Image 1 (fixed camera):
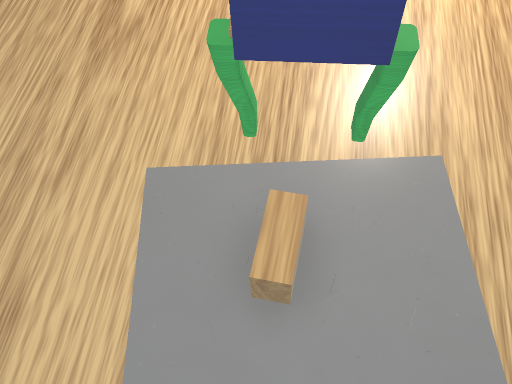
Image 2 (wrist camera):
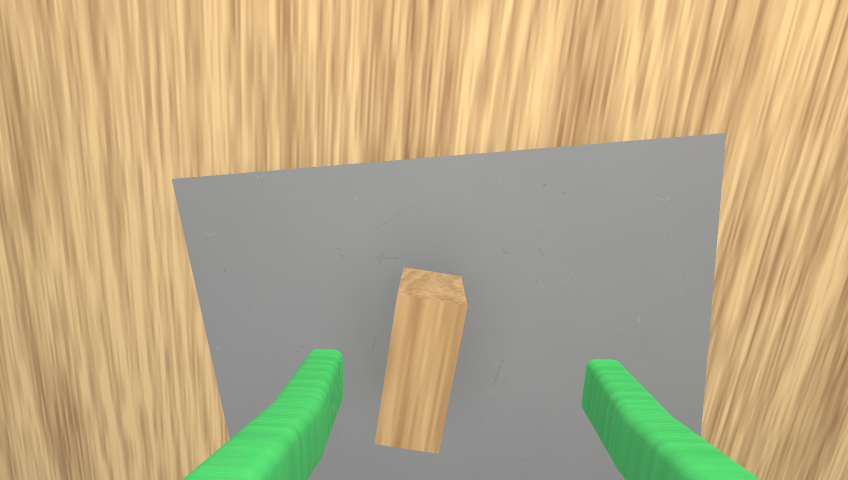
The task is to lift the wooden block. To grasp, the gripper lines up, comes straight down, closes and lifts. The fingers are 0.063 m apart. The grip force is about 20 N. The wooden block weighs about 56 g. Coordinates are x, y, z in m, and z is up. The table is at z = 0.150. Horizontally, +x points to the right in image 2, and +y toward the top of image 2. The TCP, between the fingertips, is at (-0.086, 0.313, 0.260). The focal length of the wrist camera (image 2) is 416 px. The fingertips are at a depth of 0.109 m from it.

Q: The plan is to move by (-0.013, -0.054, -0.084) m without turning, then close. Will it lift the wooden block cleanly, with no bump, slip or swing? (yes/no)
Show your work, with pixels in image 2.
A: Open fingertips: (358, 379) and (486, 384)
Their height above the table: 0.025 m
Way in: clear.
The fingers overlap it by 0.015 m from their tips.
Width at the pads: 0.031 m
Once gripped, the pads press on it about 5° from head-on.
Weight: about 56 g
Center of mass: (420, 355), 0.011 m horizontally from the middle of where it's gripped
The pads can hold that.
Answer: yes

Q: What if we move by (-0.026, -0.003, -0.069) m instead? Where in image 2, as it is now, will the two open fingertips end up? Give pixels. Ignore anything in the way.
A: (315, 292) and (463, 297)

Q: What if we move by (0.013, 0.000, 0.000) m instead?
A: (392, 377) and (634, 385)

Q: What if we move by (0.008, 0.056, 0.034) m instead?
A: (330, 172) and (752, 185)

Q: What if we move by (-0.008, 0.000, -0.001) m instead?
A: (313, 373) and (551, 382)

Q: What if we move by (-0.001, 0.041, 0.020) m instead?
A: (304, 245) and (632, 256)

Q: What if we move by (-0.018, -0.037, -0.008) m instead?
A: (294, 468) and (502, 477)

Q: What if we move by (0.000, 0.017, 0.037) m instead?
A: (292, 406) and (672, 421)

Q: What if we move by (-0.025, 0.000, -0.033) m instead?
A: (291, 322) and (475, 328)
